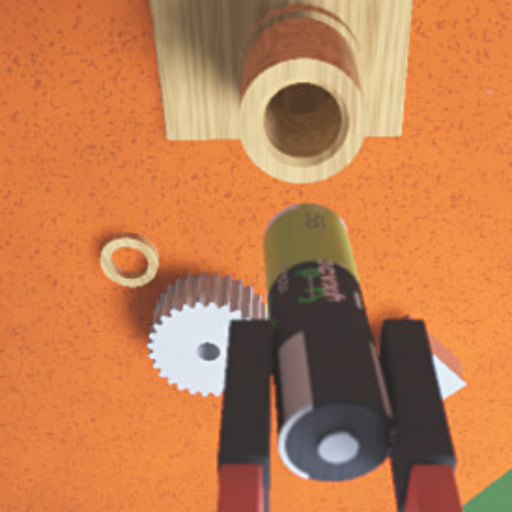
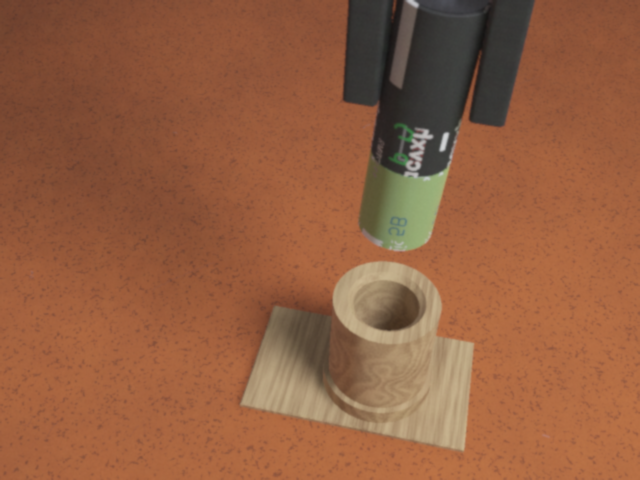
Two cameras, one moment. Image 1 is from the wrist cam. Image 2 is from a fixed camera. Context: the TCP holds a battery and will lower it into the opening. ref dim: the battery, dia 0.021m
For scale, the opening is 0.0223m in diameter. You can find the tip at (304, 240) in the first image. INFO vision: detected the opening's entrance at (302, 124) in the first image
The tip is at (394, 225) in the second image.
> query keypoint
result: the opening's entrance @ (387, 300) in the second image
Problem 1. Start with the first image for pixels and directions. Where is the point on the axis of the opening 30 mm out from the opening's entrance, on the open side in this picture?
(304, 173)
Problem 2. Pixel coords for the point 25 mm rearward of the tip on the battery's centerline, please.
(314, 298)
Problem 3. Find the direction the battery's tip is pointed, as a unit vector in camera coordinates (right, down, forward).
[-0.06, -0.63, 0.77]
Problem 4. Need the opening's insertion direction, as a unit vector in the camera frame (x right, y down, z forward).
[0.00, -0.64, 0.76]
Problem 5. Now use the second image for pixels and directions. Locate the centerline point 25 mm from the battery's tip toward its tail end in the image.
(410, 155)
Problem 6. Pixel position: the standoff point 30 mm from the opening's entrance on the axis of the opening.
(396, 236)
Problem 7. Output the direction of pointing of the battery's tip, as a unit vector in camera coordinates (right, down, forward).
[-0.09, 0.71, 0.70]
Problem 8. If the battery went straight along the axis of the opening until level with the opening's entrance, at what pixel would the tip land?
(381, 325)
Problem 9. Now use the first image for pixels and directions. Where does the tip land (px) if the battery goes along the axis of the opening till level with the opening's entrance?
(301, 160)
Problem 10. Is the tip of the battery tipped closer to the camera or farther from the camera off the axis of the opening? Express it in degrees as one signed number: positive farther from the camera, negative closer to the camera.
0.8
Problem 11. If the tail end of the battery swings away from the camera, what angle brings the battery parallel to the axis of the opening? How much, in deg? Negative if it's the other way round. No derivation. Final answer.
0.8
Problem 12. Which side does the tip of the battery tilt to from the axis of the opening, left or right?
left
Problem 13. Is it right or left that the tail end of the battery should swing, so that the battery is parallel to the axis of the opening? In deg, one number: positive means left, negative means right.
3.5
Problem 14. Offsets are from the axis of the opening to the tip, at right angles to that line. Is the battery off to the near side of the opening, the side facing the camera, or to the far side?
far
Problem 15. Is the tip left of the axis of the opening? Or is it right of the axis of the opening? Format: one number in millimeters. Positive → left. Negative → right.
0.7
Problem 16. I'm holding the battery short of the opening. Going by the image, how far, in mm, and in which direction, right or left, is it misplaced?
0.7 mm, left
